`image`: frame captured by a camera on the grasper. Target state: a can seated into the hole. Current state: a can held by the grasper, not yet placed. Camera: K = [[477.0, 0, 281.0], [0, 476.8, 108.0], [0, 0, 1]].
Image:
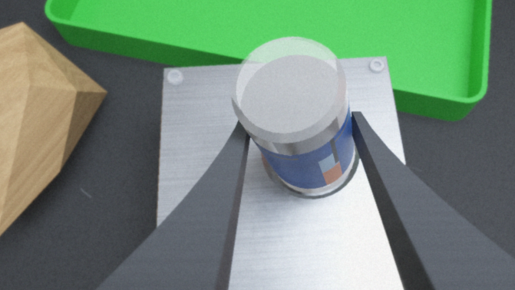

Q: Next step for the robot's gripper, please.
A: Swing the can's top 10° right and 3° away from the camera, pivoting on its lower end. Move the can 0.5 cm away from the camera. Then guide it straight in.
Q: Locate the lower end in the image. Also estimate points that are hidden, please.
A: (313, 153)
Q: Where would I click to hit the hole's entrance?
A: (310, 150)
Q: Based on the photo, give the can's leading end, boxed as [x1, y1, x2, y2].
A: [278, 120, 349, 189]
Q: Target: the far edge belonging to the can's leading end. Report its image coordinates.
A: (318, 120)
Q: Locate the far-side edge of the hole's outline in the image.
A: (317, 110)
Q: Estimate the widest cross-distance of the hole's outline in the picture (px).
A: 90 px
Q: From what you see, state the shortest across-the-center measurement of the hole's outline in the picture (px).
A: 84 px
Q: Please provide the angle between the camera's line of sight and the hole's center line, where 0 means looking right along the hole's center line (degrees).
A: 20°
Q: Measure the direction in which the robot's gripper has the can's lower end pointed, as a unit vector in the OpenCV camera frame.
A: [0.18, 0.39, 0.91]
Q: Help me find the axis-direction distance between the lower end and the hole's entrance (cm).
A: 1.2 cm
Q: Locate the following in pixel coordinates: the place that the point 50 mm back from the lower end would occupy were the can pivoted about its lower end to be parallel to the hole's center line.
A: (324, 96)
